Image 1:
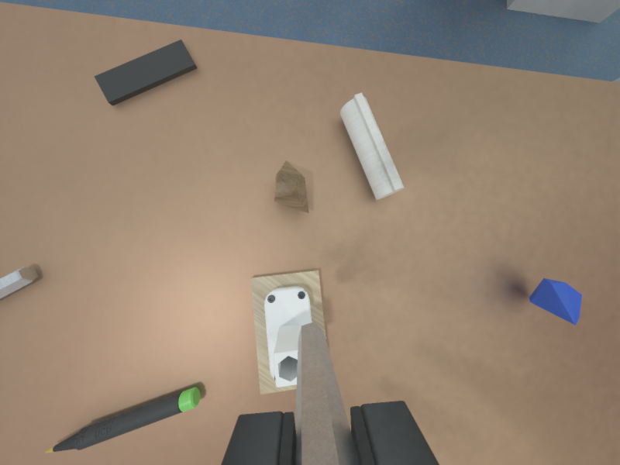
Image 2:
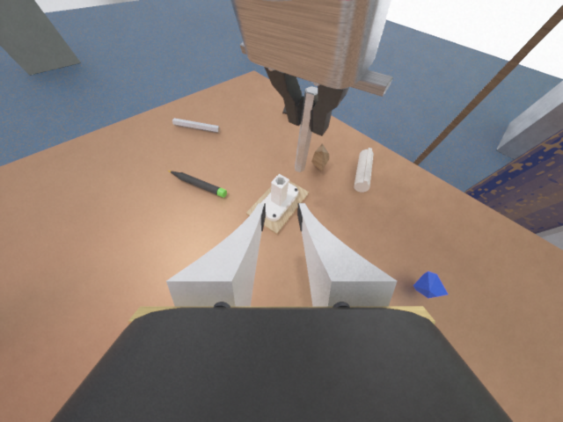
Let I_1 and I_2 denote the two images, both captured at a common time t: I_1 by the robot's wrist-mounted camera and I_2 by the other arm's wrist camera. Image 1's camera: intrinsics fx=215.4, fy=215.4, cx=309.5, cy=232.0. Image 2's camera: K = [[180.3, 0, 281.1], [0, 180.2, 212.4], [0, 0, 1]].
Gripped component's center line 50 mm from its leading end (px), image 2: [306, 130]
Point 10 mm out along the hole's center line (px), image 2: [280, 175]
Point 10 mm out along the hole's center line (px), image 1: [288, 380]
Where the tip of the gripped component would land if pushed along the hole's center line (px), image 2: [298, 175]
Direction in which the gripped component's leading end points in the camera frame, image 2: [-0.04, 0.51, 0.86]
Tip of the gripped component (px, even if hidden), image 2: [299, 168]
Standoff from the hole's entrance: 12 mm

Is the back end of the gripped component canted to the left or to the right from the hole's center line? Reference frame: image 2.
Left

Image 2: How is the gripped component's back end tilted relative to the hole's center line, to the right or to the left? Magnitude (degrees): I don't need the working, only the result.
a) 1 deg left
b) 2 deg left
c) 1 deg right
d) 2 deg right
b

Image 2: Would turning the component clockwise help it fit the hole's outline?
No.

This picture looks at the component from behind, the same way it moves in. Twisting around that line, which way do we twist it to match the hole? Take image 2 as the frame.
Counterclockwise.

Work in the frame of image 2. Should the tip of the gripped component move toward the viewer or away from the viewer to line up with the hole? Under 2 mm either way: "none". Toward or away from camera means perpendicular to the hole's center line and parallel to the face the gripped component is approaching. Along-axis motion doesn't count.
Toward

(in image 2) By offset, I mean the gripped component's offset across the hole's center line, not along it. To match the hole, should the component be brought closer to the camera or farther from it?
Closer
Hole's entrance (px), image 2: [280, 180]
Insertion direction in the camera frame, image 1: [-0.07, 0.08, 0.99]
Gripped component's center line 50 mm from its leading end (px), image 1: [319, 415]
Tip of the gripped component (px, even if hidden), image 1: [310, 334]
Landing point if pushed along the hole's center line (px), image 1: [309, 325]
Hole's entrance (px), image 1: [289, 368]

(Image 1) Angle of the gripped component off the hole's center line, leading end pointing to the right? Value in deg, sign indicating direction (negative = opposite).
+2

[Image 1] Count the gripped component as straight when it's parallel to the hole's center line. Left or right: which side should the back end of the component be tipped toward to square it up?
Right
